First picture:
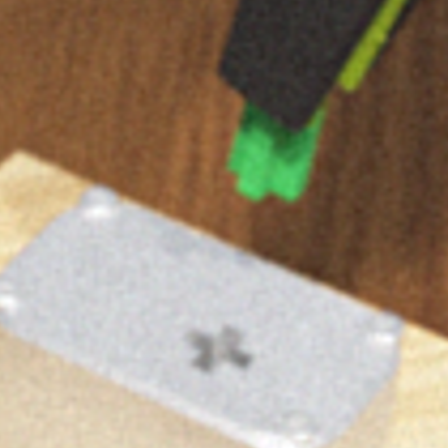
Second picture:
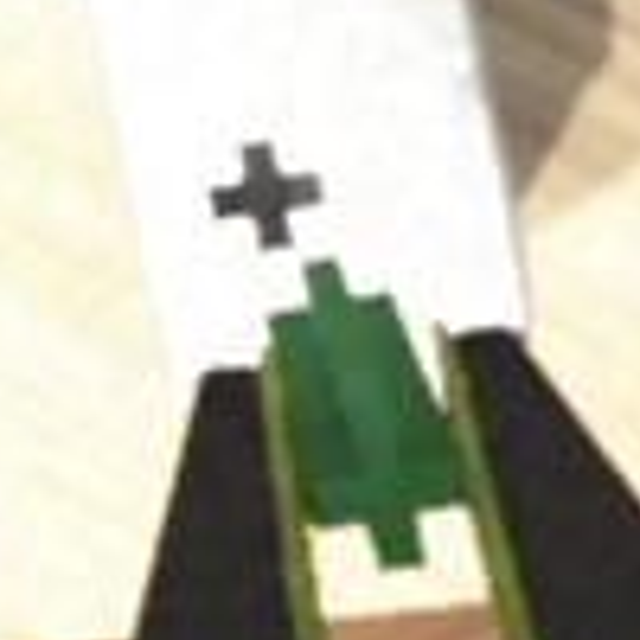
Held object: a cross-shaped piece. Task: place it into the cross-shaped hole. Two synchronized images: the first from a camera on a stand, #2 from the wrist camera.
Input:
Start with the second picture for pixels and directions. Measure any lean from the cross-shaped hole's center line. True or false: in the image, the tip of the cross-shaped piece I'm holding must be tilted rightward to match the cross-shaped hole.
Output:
True
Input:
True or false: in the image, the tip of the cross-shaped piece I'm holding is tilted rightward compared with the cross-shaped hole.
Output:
False
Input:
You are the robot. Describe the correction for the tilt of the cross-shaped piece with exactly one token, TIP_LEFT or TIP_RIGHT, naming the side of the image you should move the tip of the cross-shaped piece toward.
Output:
TIP_RIGHT
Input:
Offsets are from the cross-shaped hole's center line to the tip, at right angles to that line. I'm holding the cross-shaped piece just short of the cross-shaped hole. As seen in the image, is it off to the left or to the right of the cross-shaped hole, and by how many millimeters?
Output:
To the right, 7 mm
